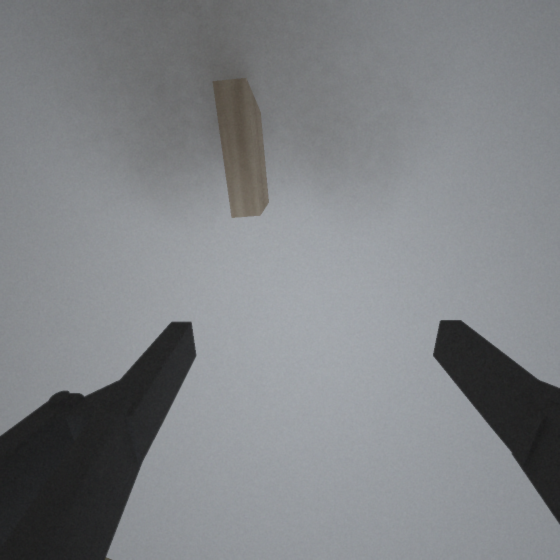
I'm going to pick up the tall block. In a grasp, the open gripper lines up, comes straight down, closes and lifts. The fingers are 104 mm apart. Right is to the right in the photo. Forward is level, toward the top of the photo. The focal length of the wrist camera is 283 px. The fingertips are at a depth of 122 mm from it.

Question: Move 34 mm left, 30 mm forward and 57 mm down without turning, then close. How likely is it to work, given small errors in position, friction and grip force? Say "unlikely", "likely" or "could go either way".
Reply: unlikely
